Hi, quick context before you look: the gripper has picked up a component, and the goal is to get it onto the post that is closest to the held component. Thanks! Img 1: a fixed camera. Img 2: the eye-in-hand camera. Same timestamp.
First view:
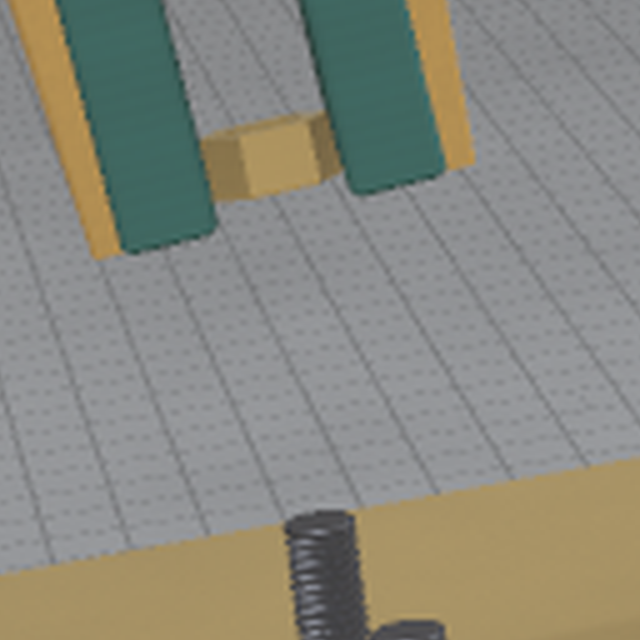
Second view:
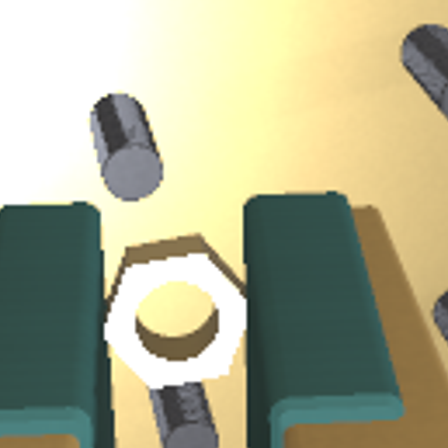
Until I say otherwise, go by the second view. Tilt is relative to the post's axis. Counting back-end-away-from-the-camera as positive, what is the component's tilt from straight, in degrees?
-9 degrees

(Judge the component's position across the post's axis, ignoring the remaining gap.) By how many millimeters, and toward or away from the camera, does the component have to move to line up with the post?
1.3 mm away from the camera.
